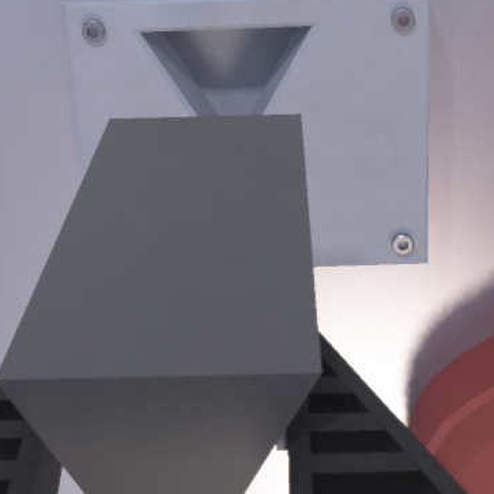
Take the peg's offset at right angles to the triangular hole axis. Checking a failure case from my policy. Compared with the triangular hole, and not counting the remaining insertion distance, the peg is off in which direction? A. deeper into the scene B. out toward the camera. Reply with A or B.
A

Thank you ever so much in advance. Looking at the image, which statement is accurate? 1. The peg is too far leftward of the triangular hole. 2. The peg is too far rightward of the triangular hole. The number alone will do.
1

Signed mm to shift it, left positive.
-1.5 mm

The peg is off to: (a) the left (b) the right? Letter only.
a
